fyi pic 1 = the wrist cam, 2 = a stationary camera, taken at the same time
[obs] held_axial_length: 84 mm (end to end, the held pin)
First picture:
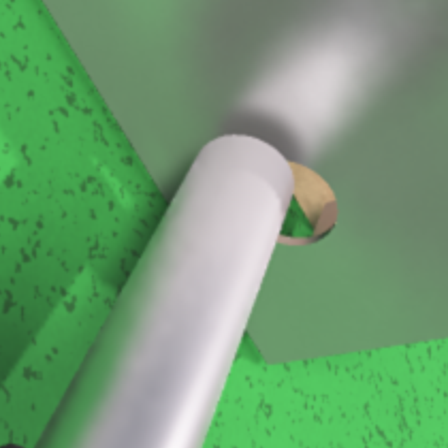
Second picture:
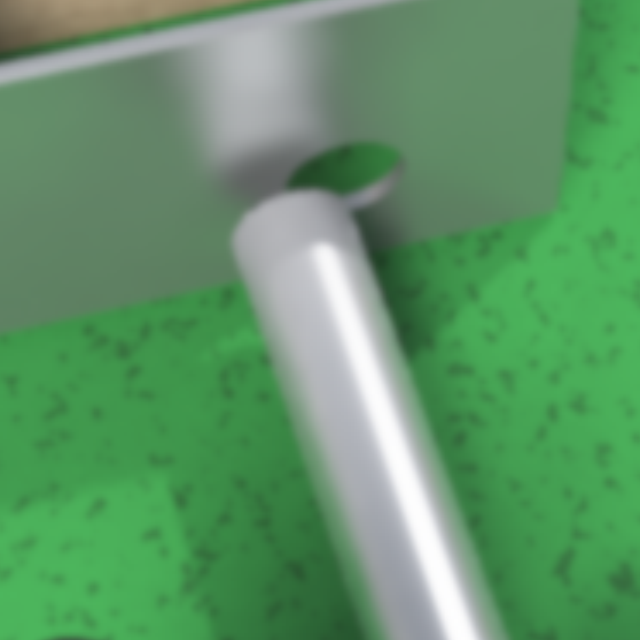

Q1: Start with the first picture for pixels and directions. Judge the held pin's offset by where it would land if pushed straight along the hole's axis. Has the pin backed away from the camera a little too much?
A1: No

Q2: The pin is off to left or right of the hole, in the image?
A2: Left

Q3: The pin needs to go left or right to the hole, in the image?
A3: Right

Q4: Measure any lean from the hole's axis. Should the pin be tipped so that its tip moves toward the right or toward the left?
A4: Its tip should move toward the right.

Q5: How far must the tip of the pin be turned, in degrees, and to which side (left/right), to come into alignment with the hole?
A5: 3 degrees, right

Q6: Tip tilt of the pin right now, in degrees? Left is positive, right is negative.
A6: +3°
